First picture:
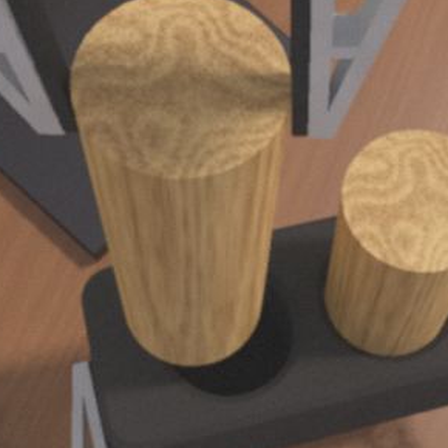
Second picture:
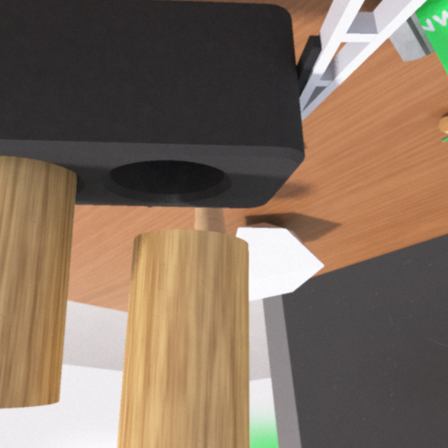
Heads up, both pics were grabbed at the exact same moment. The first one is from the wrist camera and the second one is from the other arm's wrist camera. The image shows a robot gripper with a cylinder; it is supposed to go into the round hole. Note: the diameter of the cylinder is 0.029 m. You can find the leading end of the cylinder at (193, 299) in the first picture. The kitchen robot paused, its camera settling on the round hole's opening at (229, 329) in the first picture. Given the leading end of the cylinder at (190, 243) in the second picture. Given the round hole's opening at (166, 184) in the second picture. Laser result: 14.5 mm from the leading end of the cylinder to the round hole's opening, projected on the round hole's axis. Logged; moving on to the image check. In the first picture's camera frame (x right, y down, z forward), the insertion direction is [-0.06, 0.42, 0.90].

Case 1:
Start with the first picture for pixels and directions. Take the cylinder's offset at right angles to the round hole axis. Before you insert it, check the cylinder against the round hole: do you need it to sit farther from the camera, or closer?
Closer
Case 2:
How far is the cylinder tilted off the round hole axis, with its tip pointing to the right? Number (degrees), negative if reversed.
-2.8
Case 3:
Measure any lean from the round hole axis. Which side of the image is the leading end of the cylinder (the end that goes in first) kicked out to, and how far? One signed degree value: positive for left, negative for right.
2.8°
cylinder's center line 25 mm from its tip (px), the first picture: (191, 255)
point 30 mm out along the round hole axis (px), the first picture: (224, 283)
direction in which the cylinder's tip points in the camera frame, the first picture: [-0.10, 0.42, 0.90]
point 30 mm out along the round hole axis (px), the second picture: (165, 305)
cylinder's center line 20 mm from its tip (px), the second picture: (187, 326)
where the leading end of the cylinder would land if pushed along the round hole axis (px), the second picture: (190, 189)
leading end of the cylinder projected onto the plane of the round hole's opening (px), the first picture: (197, 320)
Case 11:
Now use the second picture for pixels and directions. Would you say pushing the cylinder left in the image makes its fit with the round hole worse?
No
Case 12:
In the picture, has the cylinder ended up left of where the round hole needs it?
No
